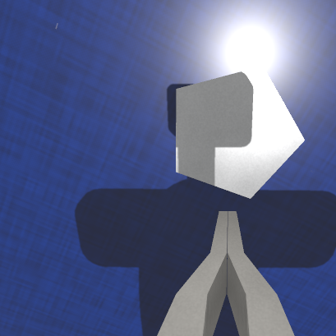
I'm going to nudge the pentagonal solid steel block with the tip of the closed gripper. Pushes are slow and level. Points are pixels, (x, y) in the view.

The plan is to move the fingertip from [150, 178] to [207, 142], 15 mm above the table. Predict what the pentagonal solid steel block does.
It slides along with almost no turn.
